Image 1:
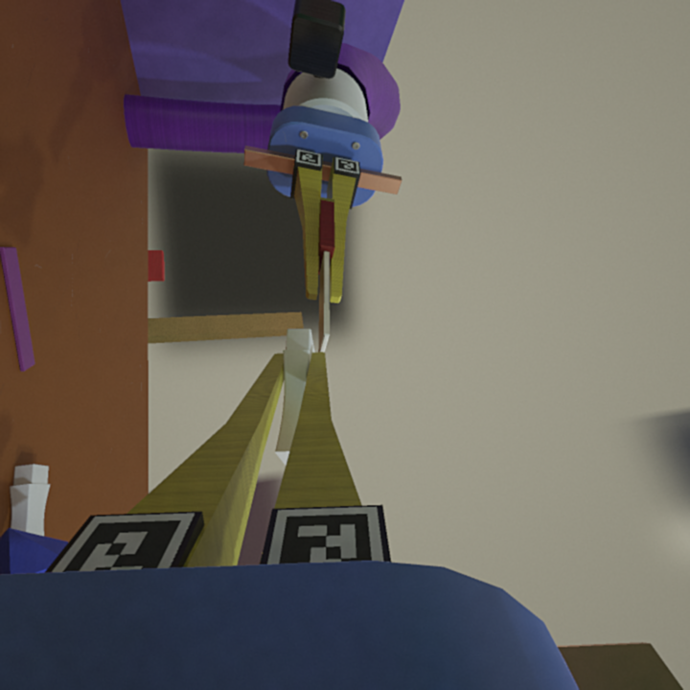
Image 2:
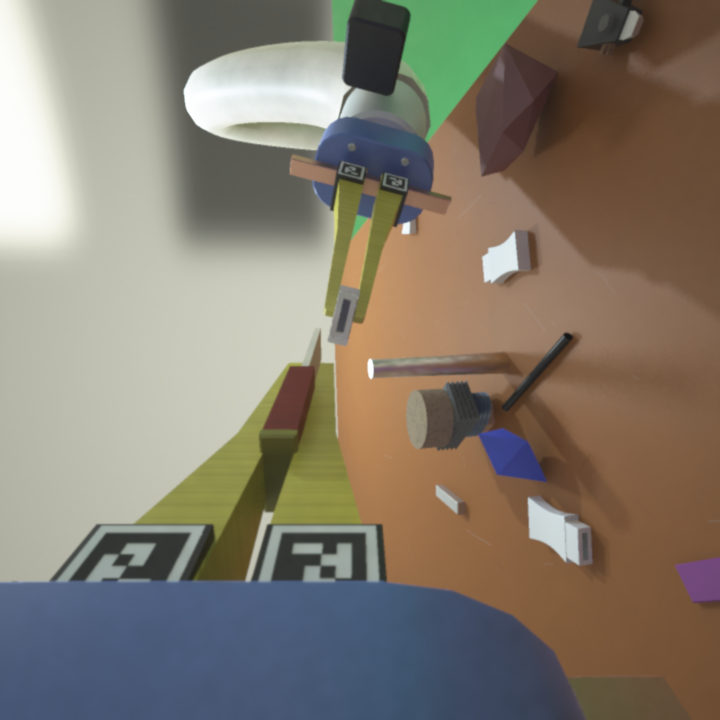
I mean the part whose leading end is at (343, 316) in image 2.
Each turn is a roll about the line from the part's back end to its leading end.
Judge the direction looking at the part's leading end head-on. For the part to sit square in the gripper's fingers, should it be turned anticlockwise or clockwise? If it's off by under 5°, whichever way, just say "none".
none
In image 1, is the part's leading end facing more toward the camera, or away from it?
away
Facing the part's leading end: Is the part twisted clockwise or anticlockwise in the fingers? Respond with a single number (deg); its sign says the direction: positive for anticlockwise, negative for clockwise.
0
